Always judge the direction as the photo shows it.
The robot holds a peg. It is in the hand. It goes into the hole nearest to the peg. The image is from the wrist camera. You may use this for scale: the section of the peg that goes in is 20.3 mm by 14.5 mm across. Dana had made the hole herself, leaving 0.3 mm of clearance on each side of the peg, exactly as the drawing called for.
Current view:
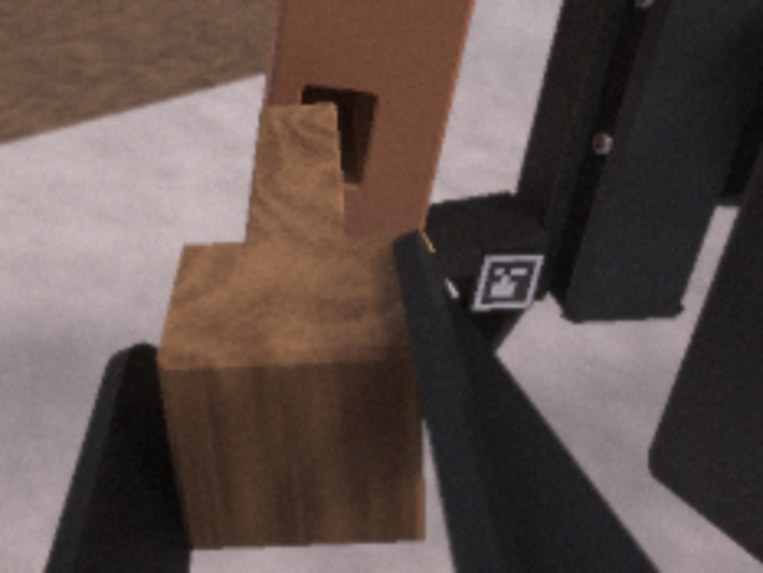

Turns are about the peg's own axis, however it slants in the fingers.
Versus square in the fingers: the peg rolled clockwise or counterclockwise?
clockwise
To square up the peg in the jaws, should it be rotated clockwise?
no
